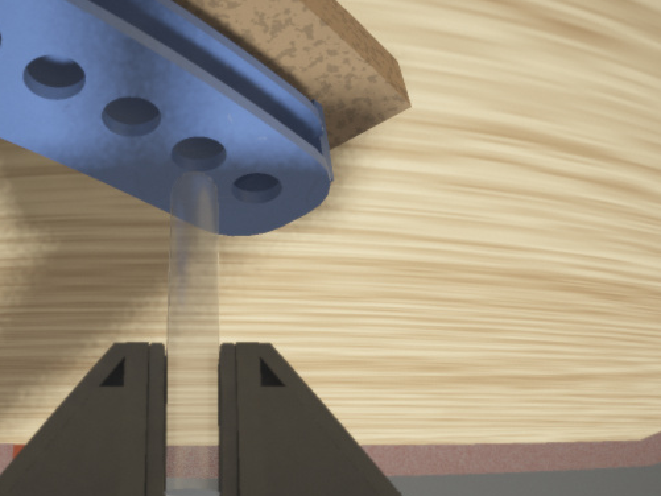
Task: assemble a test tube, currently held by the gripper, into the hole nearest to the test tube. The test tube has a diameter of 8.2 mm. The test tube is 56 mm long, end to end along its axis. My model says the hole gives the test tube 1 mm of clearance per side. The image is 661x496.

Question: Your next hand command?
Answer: Shift the test tube 0.0008 m to the right. Then push it straight in.
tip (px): (194,177)
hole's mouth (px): (198,154)
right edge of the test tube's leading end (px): (205,177)
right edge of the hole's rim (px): (226,154)
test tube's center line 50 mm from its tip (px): (192,453)
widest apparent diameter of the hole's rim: 55 px
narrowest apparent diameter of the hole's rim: 35 px
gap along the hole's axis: 0.0053 m
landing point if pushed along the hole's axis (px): (194,155)
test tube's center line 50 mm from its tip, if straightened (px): (194,453)
